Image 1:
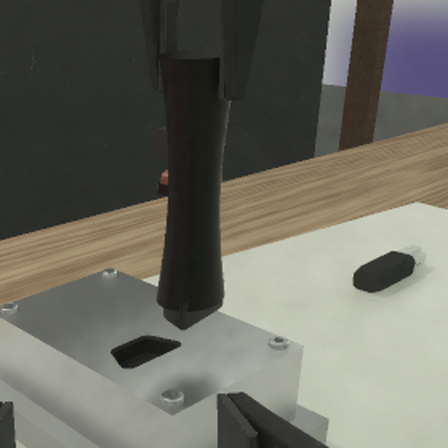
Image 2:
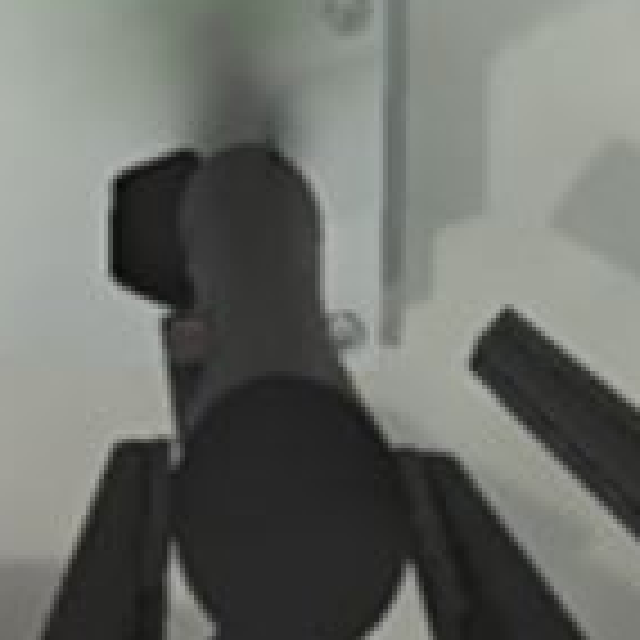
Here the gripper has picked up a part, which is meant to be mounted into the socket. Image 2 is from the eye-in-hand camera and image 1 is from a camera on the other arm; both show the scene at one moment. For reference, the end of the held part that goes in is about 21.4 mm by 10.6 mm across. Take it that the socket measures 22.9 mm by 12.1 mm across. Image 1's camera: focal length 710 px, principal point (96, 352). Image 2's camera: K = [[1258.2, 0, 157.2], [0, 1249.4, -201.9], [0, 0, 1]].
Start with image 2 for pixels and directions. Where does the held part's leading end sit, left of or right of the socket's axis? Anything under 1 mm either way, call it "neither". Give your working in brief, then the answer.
Tip at (249, 215), socket at (156, 230)
Gap along the axis ≈ 14.4 mm
Pushed straight in, it lands at (245, 183)
Its miss has a component of 89.2 px right
Scale that way ≈ 6.82 px/mm
Offset = 89.2 / 6.82 = 13.1 mm
So: right
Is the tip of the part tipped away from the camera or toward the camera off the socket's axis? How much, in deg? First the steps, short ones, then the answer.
If it were straight, the part would be seen about 18° from end-on
It's seen about 18° from end-on
Its tail end leans 18 - 18 = 0°
So: 0°
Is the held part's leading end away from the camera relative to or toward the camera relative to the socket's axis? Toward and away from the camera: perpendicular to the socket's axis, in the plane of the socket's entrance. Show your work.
Image 2: tip at (249, 215), socket at (156, 230)
Image 1: tip at (189, 314), socket at (142, 349)
Let g be the gap along the axis, d the offset away from image 2's camera, and s the offset to the right in image 2
s ≈ 13.1 mm
In image 2 it looks -3.3 mm out along the axis: 0.32 g + 0.94 d - 0.1 s = -3.3
In image 1 it looks 10.6 mm out along the axis: 0.88 g - 0.33 d - 0.34 s = 10.6
Solving: g = 14.5 mm, d = -7.0 mm
So: toward
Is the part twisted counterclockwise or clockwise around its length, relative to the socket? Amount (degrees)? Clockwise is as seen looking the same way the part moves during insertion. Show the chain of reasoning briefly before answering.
Across its tip, its midline runs from (212, 220) to (286, 210)
Matched to the socket, that would run from (211, 214) to (286, 216)
So it's rolled about 9° counterclockwise
So: counterclockwise, 9°
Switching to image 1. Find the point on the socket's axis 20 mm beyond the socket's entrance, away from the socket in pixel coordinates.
(142, 291)
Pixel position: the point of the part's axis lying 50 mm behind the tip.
(196, 144)
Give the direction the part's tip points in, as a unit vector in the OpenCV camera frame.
[0.03, 0.88, 0.48]
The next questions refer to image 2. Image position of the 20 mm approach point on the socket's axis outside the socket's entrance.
(150, 281)
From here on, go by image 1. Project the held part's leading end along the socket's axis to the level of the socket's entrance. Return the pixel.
(188, 356)
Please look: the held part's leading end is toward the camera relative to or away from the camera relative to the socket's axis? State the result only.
toward
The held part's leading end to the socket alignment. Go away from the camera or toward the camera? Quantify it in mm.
away, 4.0 mm
